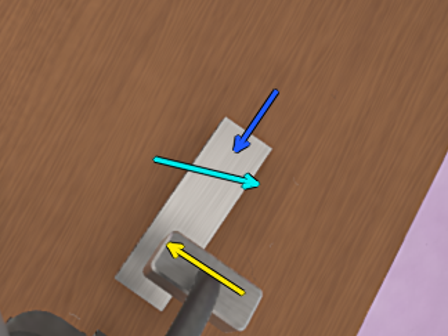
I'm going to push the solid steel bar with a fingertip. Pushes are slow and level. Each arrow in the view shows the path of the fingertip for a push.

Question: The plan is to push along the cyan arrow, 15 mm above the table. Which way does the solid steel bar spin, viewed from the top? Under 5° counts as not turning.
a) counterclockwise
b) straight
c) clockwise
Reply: c
